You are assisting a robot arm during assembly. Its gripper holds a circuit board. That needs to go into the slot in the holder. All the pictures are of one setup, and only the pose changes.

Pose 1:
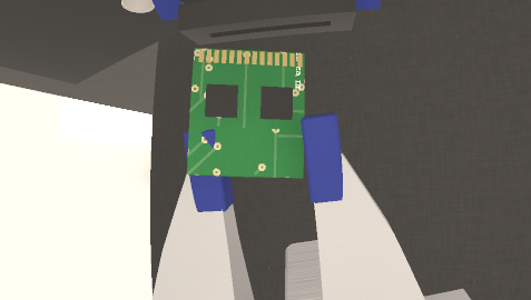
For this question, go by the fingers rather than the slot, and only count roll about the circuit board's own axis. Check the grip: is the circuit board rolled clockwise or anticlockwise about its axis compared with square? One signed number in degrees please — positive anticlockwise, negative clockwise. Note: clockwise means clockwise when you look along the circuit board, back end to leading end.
-15

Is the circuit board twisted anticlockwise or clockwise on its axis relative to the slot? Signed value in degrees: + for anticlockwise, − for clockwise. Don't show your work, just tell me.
-15

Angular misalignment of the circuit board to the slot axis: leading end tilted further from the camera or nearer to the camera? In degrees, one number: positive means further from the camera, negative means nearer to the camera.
5

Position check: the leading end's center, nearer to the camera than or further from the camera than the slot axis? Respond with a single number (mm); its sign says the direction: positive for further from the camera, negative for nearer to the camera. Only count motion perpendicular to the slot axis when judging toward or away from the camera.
5

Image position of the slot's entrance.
[268, 28]

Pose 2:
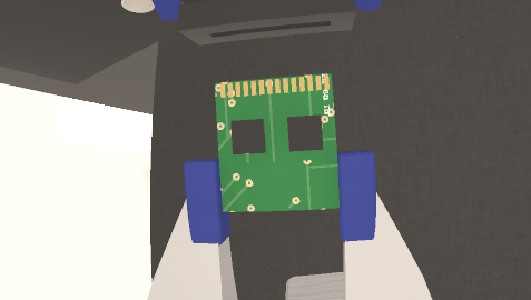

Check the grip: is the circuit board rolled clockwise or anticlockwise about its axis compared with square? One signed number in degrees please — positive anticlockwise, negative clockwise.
0

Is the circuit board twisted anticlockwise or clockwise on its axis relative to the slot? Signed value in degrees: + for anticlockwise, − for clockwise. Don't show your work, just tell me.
0

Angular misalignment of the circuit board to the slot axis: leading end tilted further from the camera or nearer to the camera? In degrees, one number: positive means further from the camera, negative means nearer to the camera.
0

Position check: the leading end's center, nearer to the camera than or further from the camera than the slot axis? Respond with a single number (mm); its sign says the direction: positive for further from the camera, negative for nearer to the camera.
0

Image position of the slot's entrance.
[268, 28]

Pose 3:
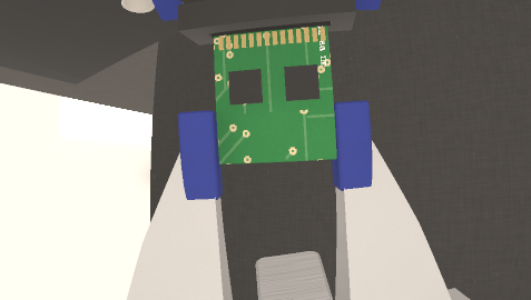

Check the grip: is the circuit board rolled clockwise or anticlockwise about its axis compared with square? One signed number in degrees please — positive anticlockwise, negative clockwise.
10

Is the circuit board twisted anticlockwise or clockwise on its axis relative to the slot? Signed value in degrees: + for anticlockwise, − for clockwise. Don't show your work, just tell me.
0

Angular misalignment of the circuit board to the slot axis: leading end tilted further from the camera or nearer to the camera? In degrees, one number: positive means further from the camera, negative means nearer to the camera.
0

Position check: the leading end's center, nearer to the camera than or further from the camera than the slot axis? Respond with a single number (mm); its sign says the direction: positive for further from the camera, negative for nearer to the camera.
0

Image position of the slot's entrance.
[268, 28]

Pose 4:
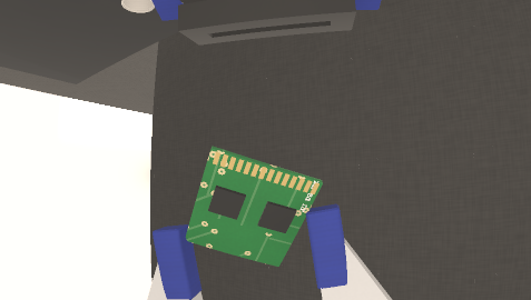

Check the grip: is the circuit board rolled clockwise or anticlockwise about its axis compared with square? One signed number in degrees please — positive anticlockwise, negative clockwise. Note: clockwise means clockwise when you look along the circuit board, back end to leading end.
-1

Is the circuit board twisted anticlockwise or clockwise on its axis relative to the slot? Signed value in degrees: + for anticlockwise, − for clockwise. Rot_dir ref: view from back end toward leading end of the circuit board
-11

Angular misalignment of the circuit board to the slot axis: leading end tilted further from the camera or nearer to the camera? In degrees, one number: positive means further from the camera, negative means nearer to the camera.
-27

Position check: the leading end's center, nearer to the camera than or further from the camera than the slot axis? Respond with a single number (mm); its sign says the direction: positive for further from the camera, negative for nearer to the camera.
0

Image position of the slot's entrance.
[268, 28]

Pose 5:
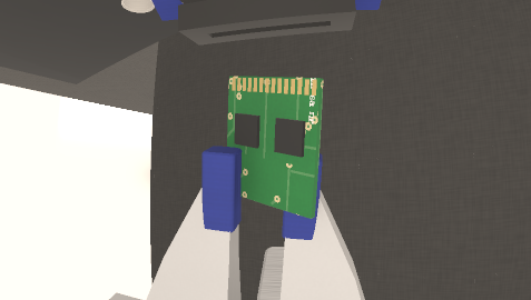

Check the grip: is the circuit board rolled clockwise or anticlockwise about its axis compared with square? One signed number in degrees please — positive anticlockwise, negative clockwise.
32

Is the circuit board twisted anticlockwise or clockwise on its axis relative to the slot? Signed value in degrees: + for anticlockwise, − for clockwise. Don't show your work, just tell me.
32

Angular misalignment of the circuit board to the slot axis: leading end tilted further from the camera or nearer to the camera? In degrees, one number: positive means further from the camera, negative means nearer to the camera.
-8

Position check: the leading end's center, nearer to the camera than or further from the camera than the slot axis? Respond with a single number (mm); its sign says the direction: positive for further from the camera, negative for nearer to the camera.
0

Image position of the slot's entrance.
[268, 28]

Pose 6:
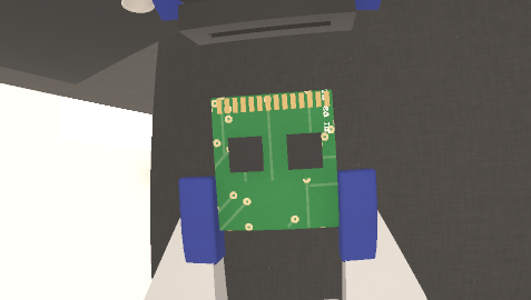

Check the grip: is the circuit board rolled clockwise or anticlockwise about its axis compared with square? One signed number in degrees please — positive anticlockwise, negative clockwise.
0

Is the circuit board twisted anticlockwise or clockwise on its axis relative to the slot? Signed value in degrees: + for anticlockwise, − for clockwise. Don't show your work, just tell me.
-2

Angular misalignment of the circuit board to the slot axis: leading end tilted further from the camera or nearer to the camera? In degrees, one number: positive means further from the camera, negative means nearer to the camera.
0

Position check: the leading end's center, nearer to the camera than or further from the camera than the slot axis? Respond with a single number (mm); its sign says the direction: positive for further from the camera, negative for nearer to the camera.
-2

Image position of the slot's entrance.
[268, 28]
